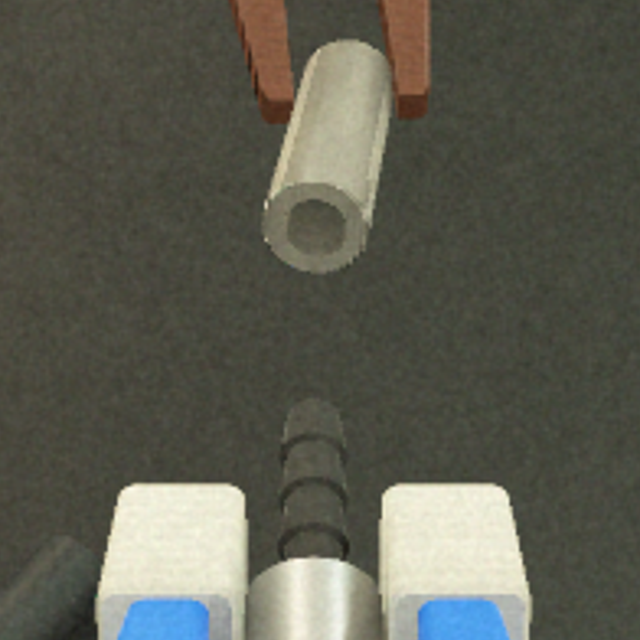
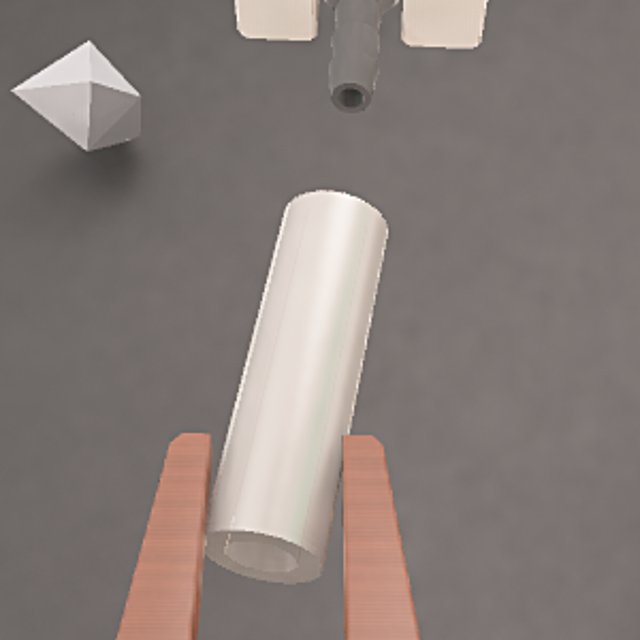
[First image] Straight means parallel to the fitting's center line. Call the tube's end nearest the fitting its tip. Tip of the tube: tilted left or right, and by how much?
Left by 6°

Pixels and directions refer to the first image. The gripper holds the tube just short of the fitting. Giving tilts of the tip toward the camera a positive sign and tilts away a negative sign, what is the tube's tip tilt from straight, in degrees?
+8°

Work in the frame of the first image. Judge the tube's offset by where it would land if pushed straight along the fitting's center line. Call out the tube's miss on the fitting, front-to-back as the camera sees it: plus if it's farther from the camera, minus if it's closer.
-4 mm

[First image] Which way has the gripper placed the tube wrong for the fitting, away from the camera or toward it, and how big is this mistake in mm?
Toward the camera, 4 mm.

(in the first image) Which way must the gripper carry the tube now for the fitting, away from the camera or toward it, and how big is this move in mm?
Away from the camera, 4 mm.
